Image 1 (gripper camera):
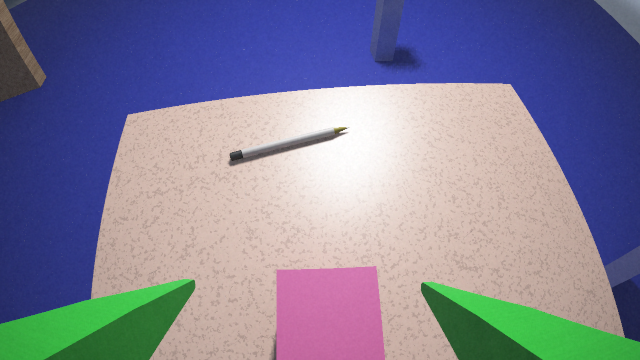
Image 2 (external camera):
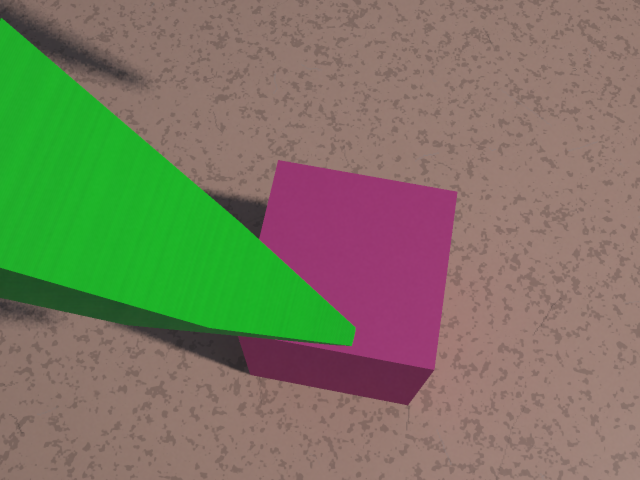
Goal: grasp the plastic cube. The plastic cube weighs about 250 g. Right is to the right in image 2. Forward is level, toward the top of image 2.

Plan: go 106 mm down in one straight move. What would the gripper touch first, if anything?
Nothing
